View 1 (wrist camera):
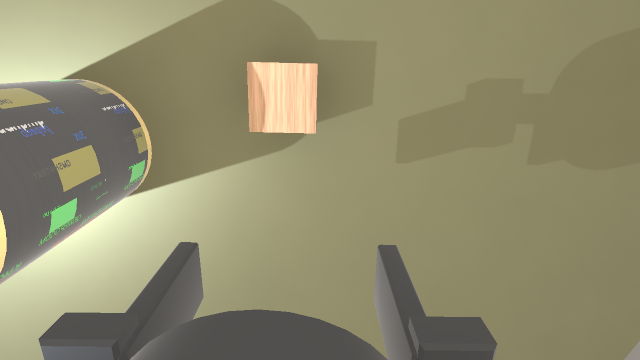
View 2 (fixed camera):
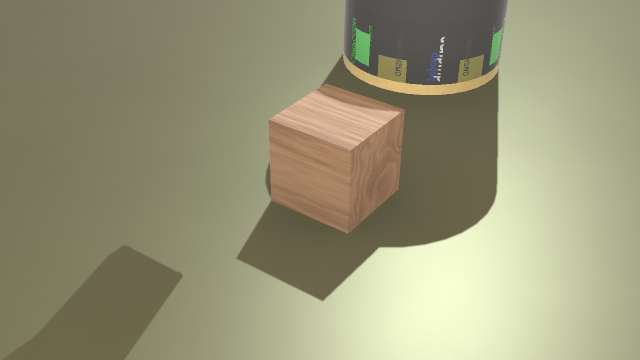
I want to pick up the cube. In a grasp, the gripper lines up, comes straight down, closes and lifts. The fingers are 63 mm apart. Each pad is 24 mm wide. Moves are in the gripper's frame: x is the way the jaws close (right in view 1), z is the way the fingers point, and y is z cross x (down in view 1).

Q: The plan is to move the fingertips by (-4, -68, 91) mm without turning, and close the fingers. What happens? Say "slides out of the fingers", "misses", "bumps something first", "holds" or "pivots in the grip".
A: holds

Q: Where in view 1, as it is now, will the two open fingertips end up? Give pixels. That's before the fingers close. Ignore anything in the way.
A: (235, 69) and (351, 71)

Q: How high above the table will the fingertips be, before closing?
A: 3 mm

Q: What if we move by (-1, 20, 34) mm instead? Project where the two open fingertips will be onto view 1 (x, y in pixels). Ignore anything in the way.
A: (227, 266) and (360, 268)

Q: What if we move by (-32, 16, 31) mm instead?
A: (157, 261) and (294, 262)

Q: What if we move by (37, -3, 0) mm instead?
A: (303, 262) and (476, 264)

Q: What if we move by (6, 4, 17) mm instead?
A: (230, 255) and (382, 257)

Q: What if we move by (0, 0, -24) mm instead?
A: (178, 311) and (386, 314)

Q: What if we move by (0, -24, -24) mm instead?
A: (169, 242) and (392, 245)

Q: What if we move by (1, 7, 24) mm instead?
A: (223, 253) and (367, 255)

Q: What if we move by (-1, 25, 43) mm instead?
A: (231, 266) and (357, 267)
